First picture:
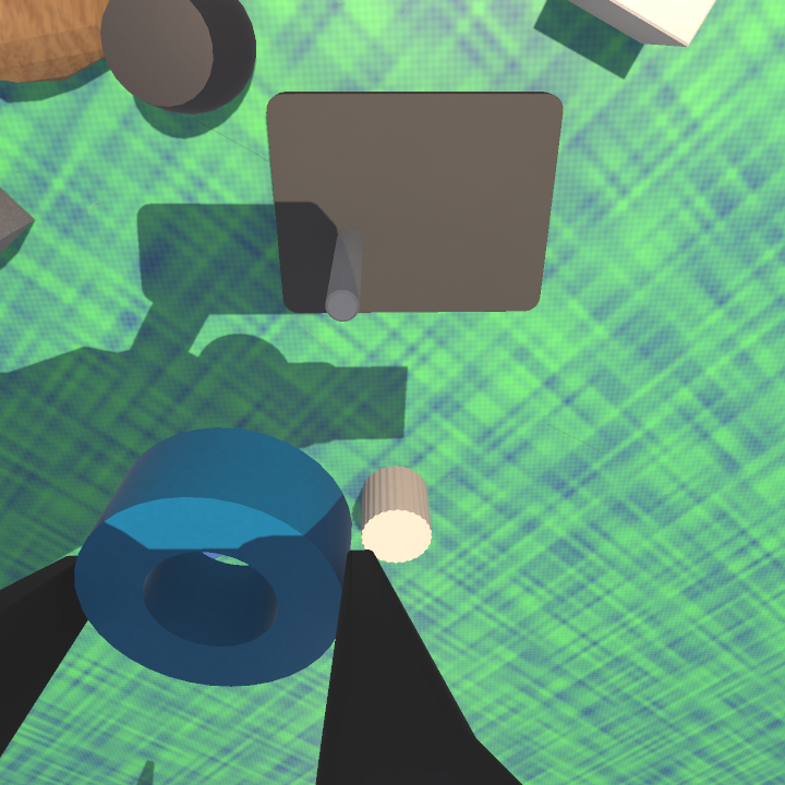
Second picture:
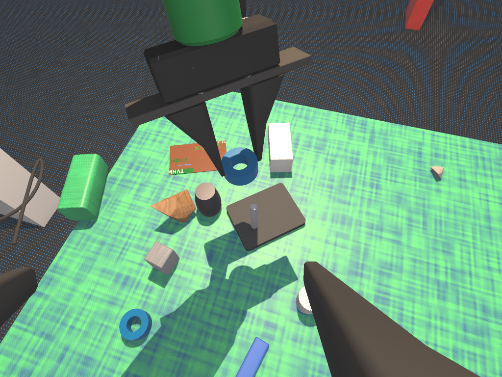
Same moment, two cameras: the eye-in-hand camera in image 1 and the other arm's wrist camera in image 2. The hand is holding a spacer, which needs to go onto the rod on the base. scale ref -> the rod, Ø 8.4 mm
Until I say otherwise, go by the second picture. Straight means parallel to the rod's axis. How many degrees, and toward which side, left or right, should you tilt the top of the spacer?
2 degrees, right
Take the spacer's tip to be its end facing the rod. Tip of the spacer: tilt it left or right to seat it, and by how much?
Left by 2°
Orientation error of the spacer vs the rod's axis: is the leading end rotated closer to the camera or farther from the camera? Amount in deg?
farther, 1°
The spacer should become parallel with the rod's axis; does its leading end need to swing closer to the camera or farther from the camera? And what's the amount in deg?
closer, 1°
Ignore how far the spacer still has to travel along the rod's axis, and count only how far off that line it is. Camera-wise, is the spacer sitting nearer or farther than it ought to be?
nearer
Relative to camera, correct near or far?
Far
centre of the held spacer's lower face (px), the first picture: [237, 522]
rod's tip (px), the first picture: [342, 307]
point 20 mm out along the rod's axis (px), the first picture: [338, 342]
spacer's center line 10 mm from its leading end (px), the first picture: [218, 578]
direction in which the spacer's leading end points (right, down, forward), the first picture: [0.01, -0.50, 0.87]
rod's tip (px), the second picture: [253, 206]
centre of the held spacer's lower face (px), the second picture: [240, 170]
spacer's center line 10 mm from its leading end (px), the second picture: [239, 164]
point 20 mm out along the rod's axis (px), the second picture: [253, 197]
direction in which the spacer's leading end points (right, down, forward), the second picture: [0.06, 0.49, 0.87]
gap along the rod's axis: 78.3 mm
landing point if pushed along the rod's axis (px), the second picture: [244, 209]
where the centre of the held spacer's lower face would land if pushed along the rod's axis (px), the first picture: [297, 303]
